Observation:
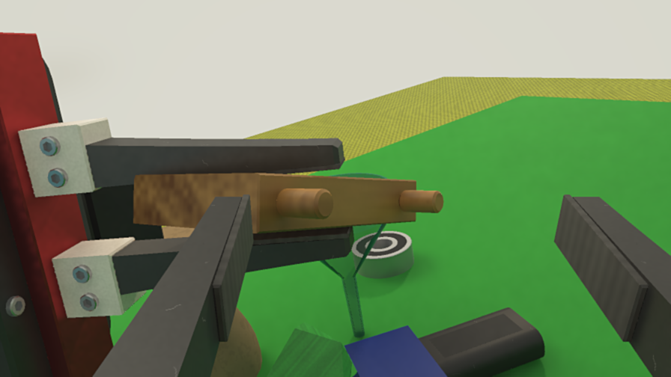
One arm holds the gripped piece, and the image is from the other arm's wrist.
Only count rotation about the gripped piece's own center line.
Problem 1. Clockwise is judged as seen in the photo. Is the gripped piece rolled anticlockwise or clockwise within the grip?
Clockwise
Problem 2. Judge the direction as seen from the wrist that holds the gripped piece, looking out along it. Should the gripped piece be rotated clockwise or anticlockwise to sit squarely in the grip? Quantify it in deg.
15.8 degrees clockwise
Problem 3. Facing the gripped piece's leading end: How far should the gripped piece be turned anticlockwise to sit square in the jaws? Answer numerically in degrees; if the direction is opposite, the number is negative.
15.8
